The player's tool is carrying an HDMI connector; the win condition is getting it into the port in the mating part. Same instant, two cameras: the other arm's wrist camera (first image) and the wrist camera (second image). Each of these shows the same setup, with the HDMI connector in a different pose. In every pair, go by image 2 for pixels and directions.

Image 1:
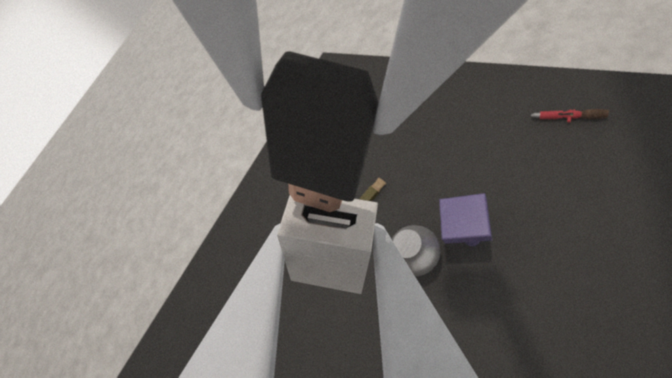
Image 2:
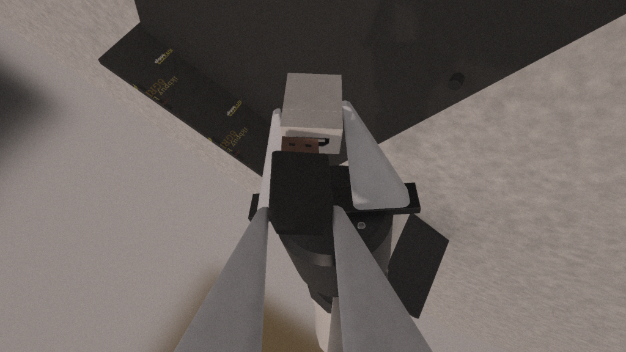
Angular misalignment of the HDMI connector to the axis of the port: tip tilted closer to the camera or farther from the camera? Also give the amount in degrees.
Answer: Farther, 2°
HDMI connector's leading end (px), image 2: [299, 141]
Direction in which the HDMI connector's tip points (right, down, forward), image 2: [-0.03, -0.79, 0.61]

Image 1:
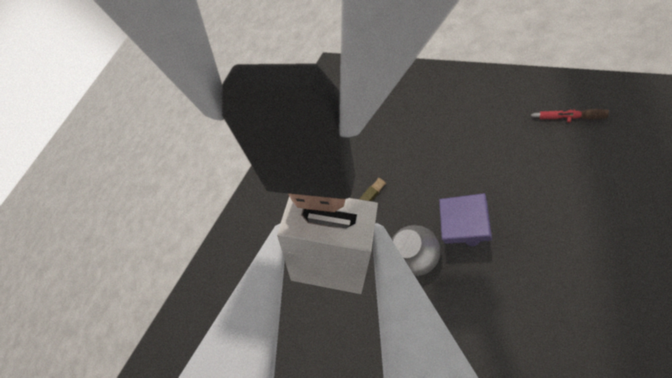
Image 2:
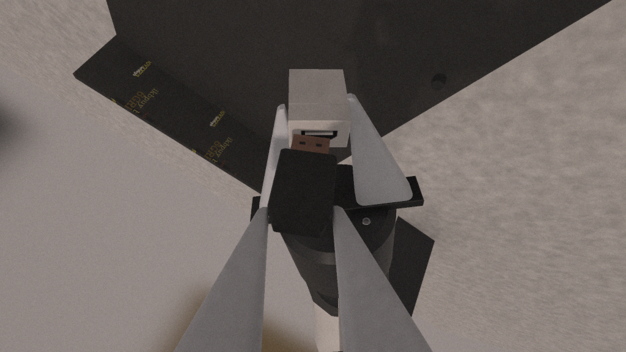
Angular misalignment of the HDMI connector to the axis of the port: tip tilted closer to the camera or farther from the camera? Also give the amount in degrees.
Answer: Closer, 2°
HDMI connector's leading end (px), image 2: [311, 139]
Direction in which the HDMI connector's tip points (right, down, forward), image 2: [0.13, -0.81, 0.58]
